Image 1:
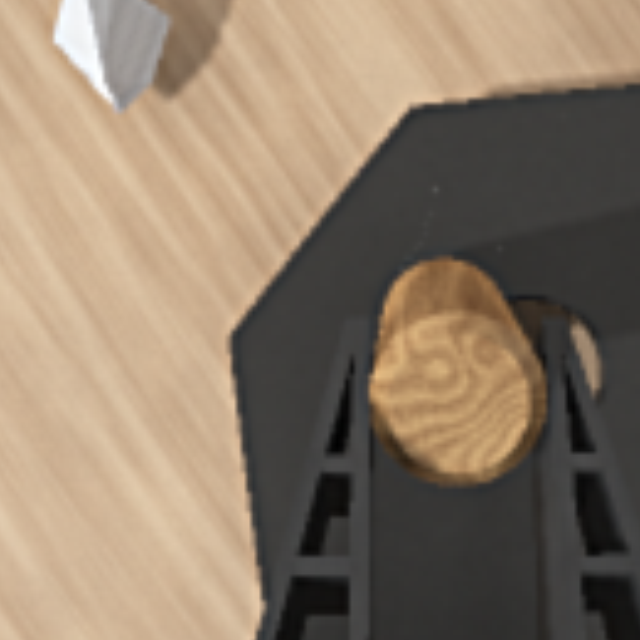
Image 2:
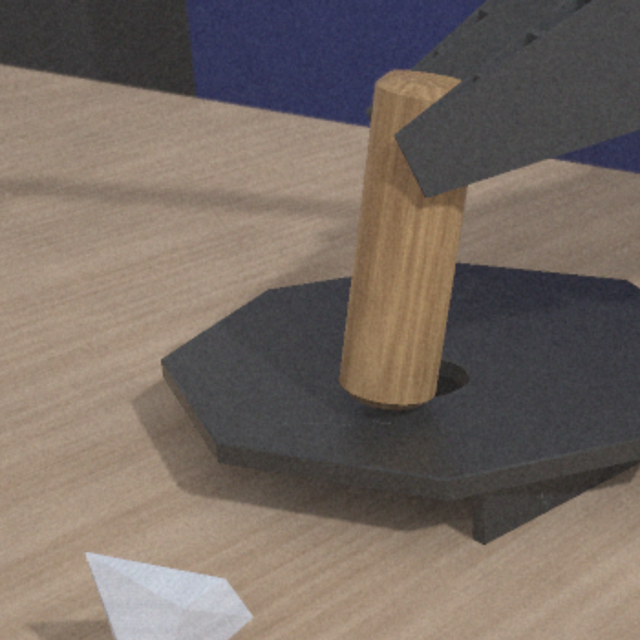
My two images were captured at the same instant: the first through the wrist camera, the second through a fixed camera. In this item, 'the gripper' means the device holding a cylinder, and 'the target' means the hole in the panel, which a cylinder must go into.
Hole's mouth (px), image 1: [531, 373]
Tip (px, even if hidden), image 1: [444, 318]
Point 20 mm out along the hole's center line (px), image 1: [547, 375]
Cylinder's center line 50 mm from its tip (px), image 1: [455, 383]
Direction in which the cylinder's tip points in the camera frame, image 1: [0.02, -0.22, 0.98]
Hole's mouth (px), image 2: [411, 375]
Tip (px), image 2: [386, 395]
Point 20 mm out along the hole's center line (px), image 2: [407, 283]
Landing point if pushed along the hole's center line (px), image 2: [386, 407]
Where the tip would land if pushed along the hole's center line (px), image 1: [443, 318]

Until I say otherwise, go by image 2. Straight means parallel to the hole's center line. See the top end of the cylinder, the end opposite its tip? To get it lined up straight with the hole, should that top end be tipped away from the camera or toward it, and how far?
Toward the camera, 2 degrees.

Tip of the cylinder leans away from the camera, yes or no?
No

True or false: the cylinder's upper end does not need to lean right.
true

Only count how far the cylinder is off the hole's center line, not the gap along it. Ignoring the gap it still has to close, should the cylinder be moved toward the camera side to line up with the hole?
No

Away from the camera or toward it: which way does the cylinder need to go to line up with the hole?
away

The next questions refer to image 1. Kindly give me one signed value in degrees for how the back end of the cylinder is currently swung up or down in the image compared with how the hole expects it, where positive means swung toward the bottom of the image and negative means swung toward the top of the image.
+10°

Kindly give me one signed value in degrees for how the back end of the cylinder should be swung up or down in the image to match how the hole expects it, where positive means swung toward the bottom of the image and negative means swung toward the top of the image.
-10°
